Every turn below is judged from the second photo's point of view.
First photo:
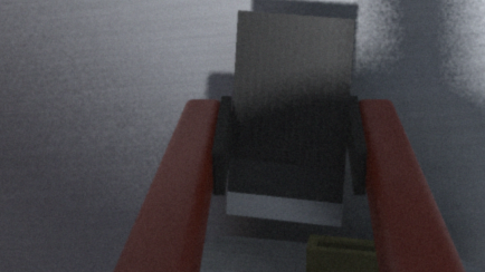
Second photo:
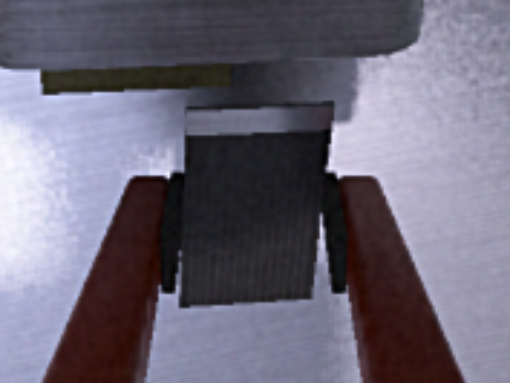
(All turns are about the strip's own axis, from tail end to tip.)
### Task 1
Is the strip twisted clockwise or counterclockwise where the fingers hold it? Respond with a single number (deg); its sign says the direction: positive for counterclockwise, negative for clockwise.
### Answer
9
